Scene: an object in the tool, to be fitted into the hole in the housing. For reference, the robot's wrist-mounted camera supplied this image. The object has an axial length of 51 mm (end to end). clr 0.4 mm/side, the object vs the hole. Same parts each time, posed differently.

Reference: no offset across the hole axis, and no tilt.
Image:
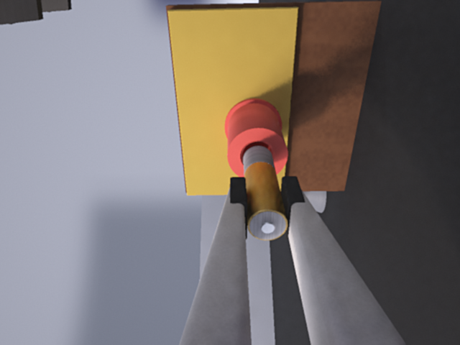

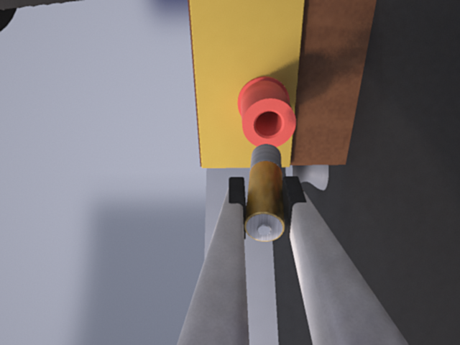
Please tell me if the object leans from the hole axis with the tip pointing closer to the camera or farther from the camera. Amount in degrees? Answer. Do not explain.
1.2° closer

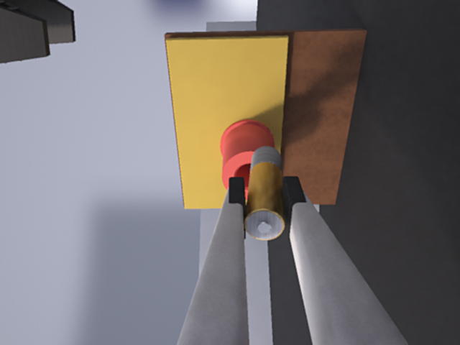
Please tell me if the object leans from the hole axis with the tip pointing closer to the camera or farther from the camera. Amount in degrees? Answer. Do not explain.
1.1° farther
